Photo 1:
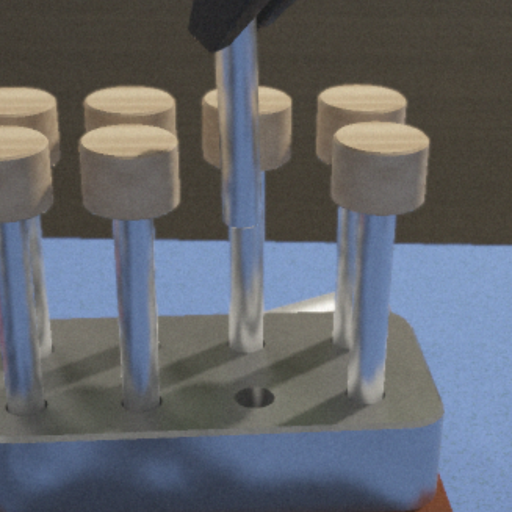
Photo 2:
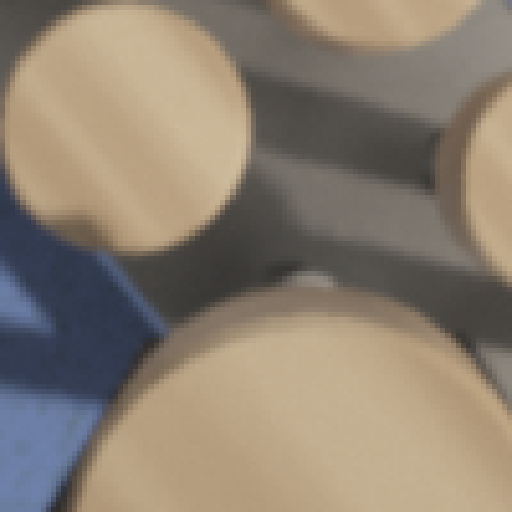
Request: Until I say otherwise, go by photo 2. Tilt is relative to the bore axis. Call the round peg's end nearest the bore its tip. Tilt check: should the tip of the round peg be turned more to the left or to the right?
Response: left
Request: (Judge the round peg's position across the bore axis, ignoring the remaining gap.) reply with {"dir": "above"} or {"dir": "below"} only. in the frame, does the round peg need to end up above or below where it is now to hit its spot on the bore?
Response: {"dir": "below"}
